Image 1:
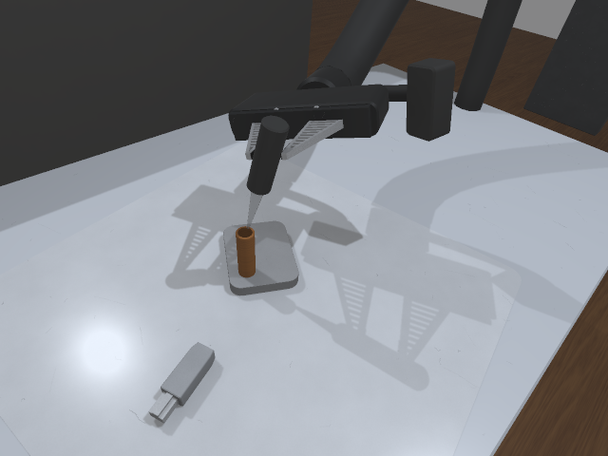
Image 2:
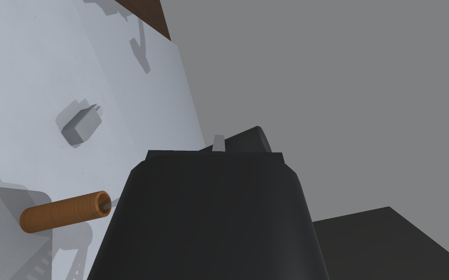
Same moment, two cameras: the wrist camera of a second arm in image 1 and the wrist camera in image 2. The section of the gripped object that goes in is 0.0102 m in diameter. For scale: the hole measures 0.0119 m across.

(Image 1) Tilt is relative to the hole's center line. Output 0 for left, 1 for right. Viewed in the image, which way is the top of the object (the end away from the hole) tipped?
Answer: 1
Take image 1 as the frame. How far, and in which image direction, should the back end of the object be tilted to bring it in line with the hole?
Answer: 12° to the left
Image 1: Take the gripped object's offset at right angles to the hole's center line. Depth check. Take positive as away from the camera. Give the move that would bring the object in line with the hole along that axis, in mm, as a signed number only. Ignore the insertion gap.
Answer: -3
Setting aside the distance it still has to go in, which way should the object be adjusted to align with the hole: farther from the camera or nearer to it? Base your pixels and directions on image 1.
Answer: Nearer
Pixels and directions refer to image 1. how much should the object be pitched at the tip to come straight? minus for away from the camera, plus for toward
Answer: +5°
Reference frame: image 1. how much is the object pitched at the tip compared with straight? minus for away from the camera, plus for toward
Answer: -5°
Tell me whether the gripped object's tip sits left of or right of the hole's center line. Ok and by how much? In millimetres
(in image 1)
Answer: 2 mm right
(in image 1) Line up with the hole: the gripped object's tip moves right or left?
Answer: left
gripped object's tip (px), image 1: (247, 227)
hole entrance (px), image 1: (245, 232)
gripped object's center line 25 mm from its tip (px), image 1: (253, 206)
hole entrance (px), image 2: (104, 203)
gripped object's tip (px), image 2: (104, 207)
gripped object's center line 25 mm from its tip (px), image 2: (140, 193)
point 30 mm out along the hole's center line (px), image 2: (152, 192)
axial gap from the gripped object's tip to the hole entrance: 2 mm
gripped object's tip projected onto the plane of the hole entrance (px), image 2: (101, 208)
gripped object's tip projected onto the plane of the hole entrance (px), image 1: (248, 229)
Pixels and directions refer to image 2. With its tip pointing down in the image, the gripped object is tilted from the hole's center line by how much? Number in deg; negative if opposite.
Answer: 8
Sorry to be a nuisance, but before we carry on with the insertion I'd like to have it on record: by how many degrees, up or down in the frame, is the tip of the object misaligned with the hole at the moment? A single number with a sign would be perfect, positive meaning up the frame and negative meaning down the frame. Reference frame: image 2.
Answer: -8°
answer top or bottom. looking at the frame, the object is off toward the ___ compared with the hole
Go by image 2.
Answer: bottom
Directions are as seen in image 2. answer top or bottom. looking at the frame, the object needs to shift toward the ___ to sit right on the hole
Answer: top
